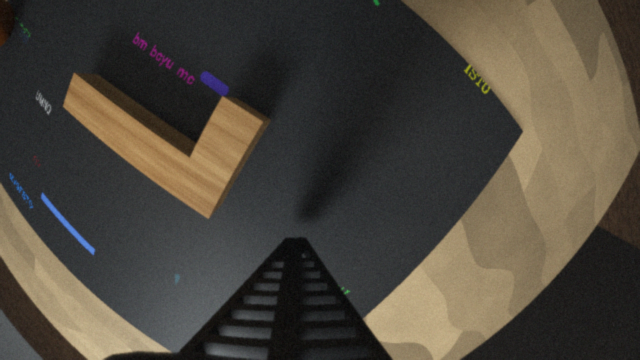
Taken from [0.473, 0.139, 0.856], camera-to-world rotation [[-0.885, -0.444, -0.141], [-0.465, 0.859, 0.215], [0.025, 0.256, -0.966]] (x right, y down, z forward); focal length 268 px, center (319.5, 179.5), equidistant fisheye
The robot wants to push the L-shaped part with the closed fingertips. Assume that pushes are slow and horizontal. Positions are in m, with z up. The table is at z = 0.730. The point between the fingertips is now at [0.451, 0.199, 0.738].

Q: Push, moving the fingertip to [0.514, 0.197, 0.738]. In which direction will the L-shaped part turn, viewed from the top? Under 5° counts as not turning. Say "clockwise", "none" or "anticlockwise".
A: clockwise

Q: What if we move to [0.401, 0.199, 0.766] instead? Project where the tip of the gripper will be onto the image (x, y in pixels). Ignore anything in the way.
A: [393, 311]

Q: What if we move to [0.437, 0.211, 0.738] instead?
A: [310, 270]

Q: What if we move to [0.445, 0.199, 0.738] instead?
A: [307, 246]
